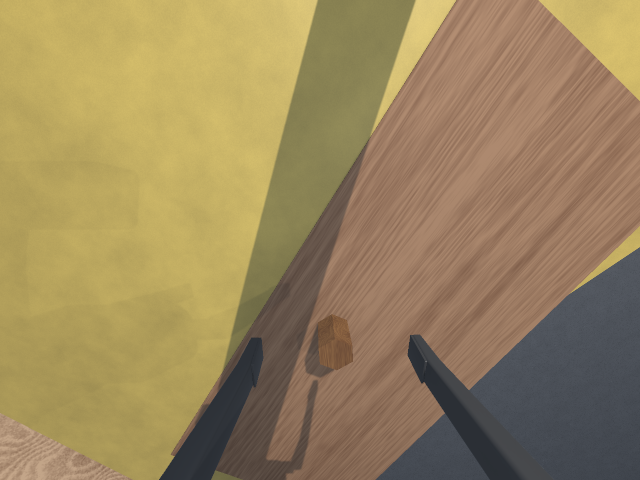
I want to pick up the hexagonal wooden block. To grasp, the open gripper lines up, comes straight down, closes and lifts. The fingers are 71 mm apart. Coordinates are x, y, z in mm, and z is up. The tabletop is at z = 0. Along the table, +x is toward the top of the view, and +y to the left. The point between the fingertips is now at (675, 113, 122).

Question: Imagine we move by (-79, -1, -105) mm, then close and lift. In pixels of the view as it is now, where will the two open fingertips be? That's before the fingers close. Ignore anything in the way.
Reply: (291, 334) and (361, 333)

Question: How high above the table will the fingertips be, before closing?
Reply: 17 mm

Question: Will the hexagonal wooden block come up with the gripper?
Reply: Yes
